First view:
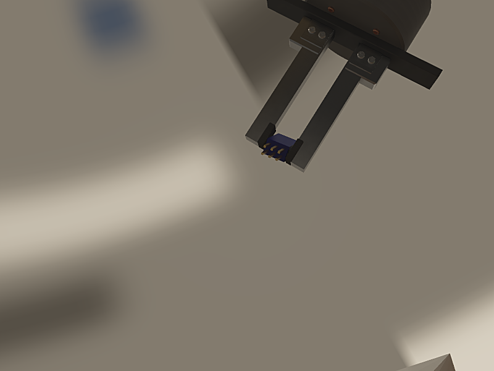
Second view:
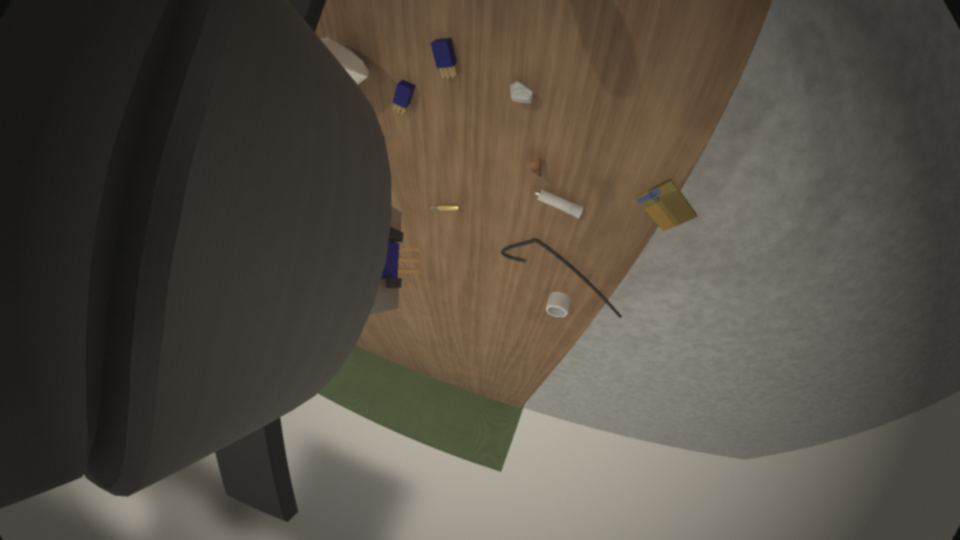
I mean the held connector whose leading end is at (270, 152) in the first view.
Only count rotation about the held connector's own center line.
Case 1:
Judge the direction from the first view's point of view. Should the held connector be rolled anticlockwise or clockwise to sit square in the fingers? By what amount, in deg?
7.7° clockwise
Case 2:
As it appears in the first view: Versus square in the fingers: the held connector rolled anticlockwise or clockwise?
anticlockwise
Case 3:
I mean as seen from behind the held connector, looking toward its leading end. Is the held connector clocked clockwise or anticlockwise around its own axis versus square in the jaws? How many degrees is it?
7.7° clockwise
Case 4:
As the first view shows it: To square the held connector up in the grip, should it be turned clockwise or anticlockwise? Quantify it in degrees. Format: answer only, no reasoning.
7.7° clockwise
